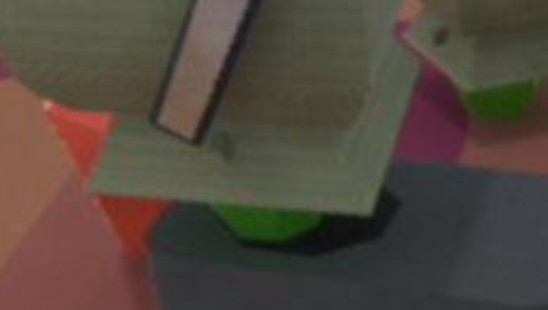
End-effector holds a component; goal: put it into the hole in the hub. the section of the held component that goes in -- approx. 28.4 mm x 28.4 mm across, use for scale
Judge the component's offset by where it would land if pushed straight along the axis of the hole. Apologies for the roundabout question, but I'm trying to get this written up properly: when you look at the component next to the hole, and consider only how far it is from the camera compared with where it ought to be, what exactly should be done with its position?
Move it farther from the camera

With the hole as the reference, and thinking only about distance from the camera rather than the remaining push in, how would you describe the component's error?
Closer to the camera than the target

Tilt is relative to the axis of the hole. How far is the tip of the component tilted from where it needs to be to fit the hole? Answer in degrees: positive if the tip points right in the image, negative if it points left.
+3°

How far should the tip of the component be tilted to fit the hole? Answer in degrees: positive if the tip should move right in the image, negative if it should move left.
-3°

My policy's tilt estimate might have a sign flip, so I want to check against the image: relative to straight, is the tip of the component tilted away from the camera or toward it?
The tip is tilted away from the camera.

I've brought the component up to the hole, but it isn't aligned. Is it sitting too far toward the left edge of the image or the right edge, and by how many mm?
The left edge, 6.4 mm
